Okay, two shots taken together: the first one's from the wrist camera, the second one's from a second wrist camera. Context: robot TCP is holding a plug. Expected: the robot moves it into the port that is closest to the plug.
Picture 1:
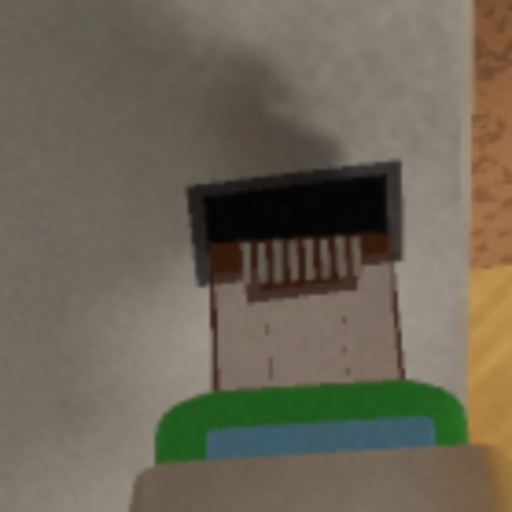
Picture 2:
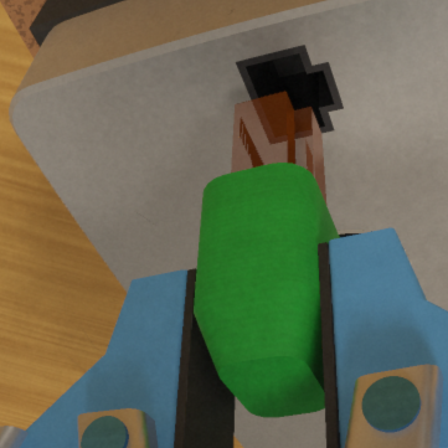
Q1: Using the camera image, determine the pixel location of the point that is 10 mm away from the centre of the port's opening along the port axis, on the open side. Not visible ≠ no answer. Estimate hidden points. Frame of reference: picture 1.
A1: (317,328)

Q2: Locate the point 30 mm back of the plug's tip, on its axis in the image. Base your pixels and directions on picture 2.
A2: (275,333)

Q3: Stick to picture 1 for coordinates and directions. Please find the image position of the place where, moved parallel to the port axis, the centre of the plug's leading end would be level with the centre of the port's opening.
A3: (290,209)

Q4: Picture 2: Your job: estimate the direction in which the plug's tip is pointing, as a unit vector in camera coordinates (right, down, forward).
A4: [0.00, -0.77, 0.64]

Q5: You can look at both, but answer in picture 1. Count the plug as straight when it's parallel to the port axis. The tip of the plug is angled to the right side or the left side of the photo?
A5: It is angled to the right side.

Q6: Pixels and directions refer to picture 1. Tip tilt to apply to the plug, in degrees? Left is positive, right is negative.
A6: +5°

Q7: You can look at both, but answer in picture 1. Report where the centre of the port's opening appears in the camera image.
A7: (297,224)

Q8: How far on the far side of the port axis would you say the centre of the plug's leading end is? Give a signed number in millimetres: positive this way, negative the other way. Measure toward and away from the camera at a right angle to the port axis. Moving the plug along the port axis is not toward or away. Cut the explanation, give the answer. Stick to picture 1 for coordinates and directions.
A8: -1

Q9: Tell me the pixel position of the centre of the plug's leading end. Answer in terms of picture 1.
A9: (302,271)

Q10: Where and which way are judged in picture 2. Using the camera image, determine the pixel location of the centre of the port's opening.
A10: (286,97)

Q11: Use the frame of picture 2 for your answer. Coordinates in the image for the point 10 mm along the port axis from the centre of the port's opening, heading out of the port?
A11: (283,144)

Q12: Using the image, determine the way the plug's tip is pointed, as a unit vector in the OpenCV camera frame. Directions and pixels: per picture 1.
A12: [-0.08, -0.79, 0.60]

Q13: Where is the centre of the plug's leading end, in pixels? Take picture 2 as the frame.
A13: (274,129)

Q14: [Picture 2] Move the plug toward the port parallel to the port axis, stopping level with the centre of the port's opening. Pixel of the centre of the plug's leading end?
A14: (277,101)

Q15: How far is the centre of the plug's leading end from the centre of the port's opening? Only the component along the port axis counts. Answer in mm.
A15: 6 mm

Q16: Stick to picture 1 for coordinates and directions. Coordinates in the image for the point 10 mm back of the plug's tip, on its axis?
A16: (308,386)
